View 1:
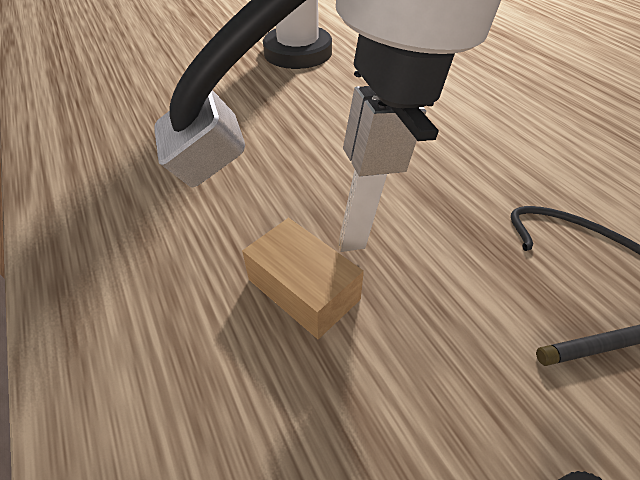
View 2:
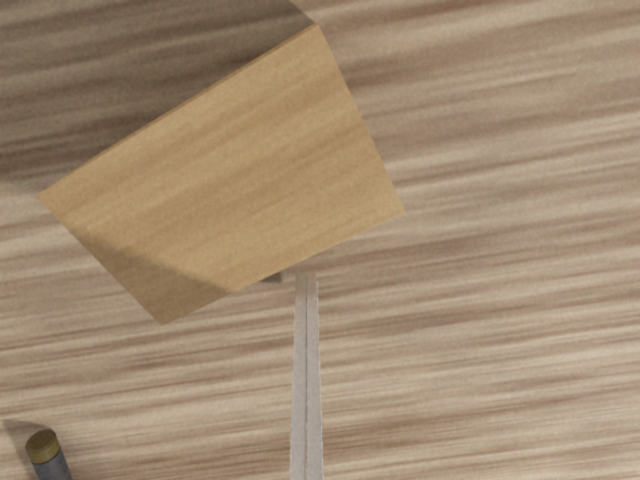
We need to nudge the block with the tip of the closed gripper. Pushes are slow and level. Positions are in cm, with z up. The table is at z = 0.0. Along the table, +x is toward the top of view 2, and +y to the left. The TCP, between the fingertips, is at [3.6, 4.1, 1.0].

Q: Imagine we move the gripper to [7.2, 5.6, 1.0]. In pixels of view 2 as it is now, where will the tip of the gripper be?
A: [253, 194]

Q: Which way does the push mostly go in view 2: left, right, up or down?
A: up

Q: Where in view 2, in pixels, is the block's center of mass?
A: [236, 178]

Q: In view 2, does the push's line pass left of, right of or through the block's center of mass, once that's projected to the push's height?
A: Through it

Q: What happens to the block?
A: It slides along with almost no turn.

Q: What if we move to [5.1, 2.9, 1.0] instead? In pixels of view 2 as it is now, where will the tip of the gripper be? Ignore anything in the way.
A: [343, 255]

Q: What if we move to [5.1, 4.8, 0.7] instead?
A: [284, 251]

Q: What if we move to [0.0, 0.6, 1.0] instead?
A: [401, 368]
